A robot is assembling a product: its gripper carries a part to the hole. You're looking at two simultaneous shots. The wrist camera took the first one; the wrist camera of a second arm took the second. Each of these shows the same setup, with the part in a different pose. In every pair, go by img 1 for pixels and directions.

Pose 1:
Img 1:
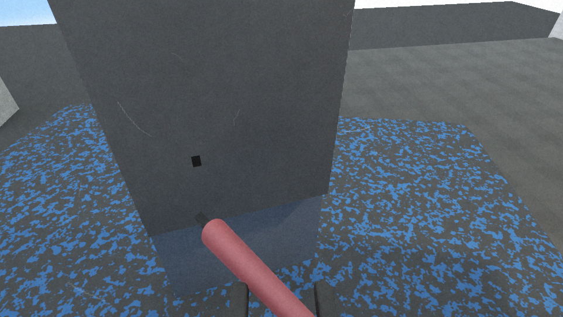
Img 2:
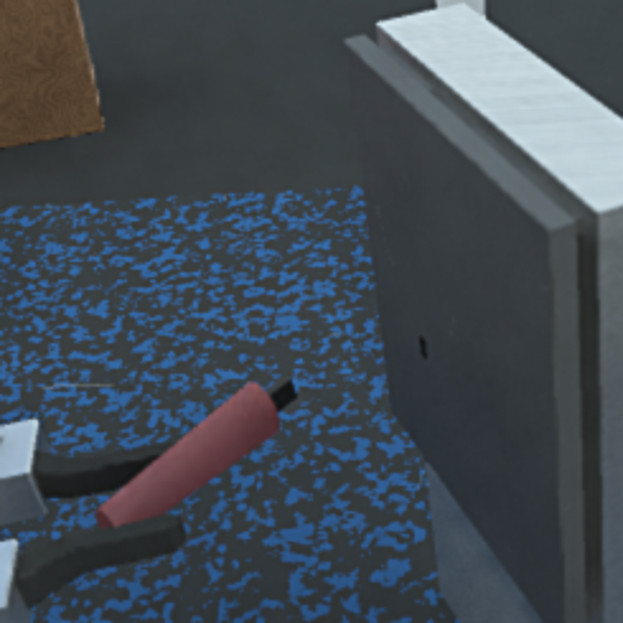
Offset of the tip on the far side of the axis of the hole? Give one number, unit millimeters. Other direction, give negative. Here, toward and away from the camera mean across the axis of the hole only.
0.3
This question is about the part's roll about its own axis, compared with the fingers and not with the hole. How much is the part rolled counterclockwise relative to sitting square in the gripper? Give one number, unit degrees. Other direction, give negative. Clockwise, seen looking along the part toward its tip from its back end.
11.1
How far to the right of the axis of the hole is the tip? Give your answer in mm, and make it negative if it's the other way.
-2.1
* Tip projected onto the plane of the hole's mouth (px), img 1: (191, 162)
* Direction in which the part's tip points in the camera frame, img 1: [-0.69, -0.46, 0.56]
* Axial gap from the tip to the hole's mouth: 29.5 mm

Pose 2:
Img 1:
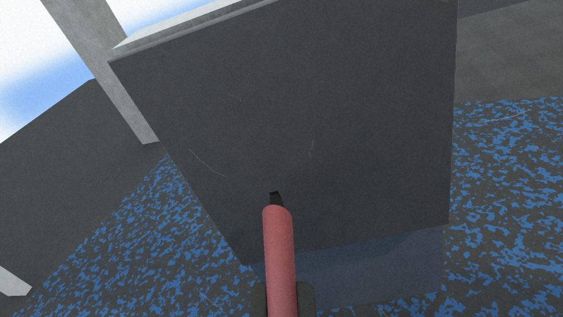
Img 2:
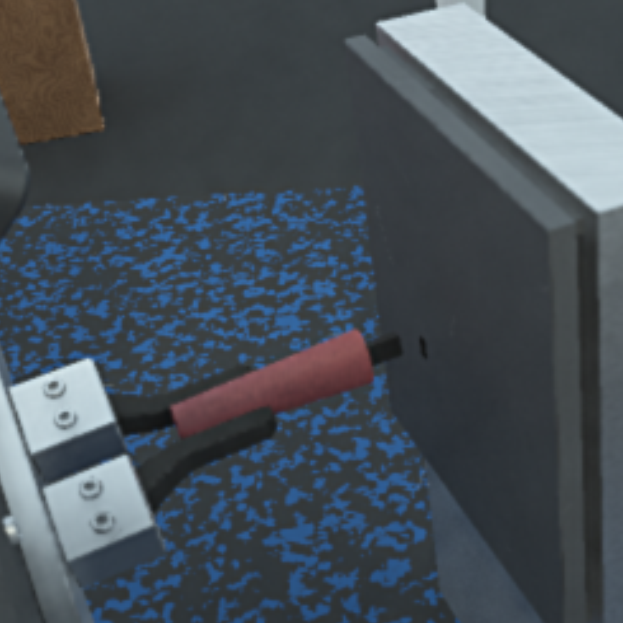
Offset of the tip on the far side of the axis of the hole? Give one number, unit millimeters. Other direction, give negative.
-4.8
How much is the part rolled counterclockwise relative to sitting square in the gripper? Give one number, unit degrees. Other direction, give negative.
27.4
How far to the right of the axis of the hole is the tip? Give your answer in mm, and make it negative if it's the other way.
0.2
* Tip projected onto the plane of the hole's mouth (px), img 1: (275, 187)
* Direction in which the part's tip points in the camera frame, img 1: [-0.03, -0.62, 0.78]
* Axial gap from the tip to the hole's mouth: 5.9 mm
